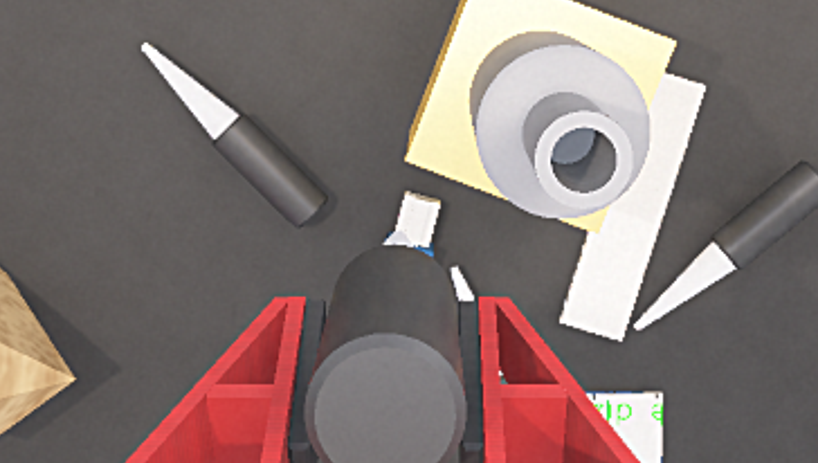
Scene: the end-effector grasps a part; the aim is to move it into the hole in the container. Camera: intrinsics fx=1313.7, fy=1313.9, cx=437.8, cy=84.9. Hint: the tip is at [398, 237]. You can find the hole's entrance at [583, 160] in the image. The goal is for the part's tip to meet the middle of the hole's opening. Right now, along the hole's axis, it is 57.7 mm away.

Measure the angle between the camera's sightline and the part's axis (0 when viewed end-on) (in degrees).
12.0°

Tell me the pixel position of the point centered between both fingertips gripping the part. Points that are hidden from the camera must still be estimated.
[392, 326]

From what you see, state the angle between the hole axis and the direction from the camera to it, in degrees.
10.6°

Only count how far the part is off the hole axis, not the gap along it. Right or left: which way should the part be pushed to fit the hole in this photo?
It should be pushed to the right.

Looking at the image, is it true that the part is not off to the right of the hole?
Yes

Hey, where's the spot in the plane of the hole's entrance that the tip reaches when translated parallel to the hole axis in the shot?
[407, 175]

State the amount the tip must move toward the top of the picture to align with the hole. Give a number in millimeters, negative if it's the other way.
3.0

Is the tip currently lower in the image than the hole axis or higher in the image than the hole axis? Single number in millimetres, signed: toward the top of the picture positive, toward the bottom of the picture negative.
-3.0

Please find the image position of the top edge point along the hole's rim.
[584, 127]

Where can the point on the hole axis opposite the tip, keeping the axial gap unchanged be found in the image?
[626, 218]

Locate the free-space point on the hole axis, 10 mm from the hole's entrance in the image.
[589, 168]

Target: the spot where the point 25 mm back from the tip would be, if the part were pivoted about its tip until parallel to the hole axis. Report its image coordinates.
[393, 277]

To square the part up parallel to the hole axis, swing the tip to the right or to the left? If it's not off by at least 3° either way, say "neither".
neither
